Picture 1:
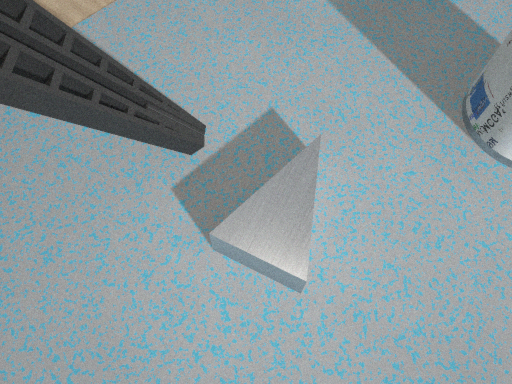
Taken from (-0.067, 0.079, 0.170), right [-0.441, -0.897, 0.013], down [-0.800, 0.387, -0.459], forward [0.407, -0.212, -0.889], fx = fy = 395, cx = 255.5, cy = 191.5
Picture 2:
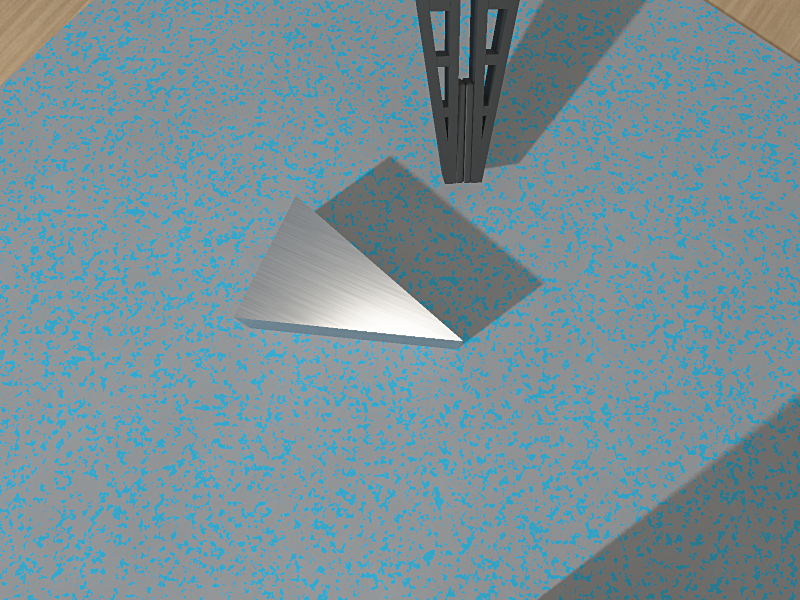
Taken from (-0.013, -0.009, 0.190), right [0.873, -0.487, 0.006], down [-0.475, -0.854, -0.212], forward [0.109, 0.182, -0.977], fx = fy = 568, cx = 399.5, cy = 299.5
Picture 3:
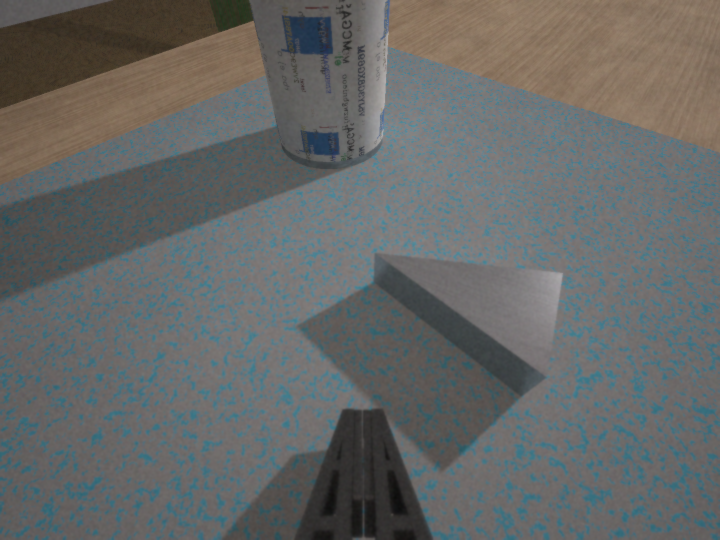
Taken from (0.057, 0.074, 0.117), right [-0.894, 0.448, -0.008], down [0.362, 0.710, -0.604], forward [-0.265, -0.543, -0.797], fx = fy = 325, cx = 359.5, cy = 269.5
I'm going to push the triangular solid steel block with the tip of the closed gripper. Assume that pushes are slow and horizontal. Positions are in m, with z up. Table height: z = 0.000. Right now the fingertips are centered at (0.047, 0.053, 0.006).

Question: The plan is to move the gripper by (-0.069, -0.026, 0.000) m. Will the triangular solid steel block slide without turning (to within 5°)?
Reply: No.

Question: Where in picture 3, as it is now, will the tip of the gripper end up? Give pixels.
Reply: (484, 282)
